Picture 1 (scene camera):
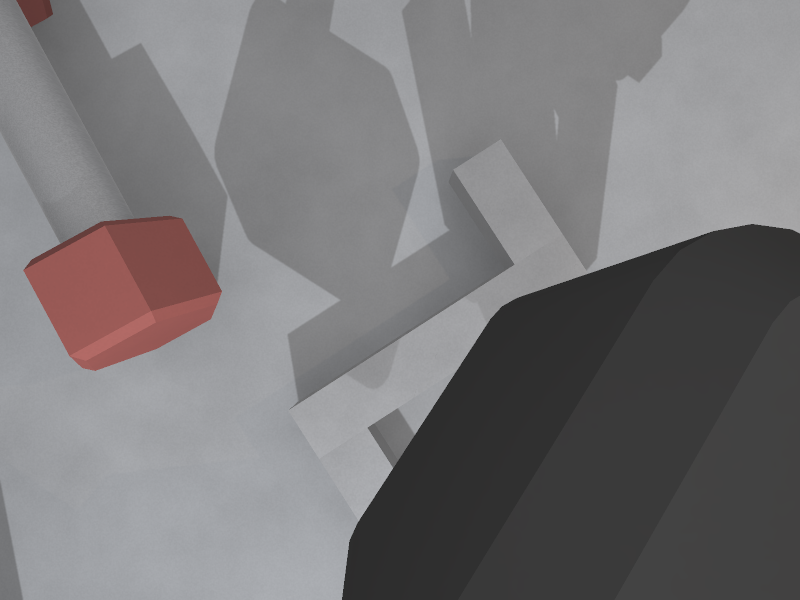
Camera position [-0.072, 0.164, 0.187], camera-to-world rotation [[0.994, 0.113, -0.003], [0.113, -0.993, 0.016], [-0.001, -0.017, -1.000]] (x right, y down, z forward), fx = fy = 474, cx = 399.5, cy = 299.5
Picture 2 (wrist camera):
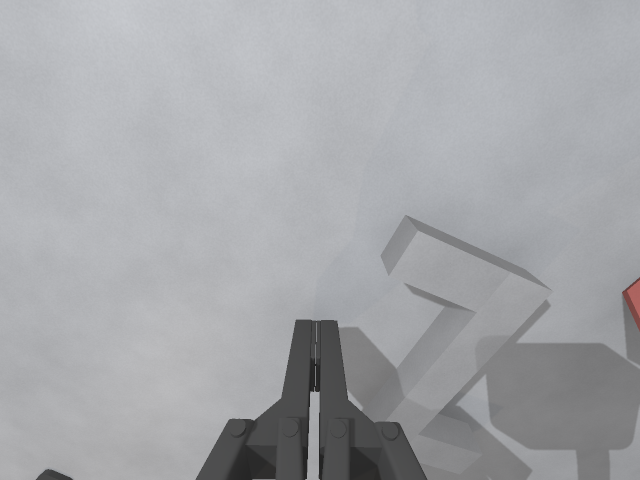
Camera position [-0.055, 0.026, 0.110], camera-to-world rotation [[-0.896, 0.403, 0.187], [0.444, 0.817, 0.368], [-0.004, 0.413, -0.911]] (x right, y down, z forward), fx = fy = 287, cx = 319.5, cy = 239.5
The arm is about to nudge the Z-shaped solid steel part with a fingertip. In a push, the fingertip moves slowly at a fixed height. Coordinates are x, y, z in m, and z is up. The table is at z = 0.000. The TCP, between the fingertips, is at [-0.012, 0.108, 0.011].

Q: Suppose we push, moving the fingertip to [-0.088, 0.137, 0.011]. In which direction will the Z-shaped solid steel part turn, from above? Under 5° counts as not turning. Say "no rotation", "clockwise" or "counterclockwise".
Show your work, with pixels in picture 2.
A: The push goes from [316, 337] to [501, 325].
In picture 2, it goes mostly right.
The center of mass is at [437, 366]. Projected to the push's height, it's at [438, 370].
The push's line passes above the center of mass.
Pushing right, above the center of mass, turns it clockwise.
Answer: clockwise

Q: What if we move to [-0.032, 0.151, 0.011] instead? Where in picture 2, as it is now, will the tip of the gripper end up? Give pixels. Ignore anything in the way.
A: [391, 385]

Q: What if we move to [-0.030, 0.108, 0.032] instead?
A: [359, 361]
